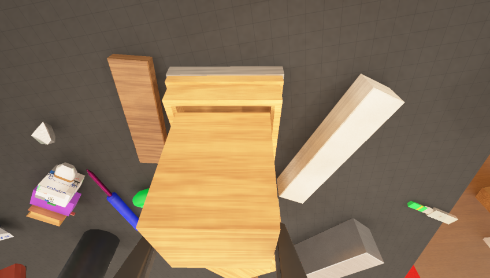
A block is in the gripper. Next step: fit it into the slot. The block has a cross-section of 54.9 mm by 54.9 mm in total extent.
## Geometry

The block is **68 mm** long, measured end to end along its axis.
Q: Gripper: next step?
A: It's lined up and straight, so slide it straight in.
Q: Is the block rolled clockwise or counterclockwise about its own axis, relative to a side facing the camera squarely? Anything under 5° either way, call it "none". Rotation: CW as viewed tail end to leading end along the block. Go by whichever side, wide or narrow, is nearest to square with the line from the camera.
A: counterclockwise
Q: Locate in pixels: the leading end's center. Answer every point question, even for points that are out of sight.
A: [226, 144]
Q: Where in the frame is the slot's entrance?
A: [226, 141]
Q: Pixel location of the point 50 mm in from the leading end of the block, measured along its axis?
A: [219, 216]
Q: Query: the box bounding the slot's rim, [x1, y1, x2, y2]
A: [174, 108, 271, 166]
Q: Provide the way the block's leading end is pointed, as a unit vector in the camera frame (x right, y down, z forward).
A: [0.02, -0.73, 0.68]
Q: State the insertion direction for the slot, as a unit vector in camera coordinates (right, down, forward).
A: [0.02, -0.73, 0.68]
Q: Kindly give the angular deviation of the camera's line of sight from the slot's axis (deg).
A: 48°
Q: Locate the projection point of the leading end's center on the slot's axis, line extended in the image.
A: [226, 144]
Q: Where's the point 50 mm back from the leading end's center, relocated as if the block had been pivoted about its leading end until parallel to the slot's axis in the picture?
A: [219, 216]
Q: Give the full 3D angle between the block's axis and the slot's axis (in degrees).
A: 0°
